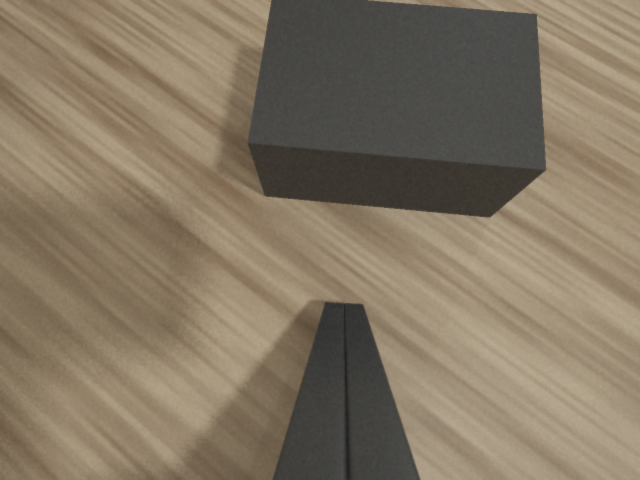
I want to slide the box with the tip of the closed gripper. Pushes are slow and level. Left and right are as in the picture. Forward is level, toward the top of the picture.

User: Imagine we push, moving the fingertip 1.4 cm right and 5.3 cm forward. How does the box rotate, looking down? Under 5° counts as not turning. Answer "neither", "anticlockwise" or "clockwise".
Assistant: neither
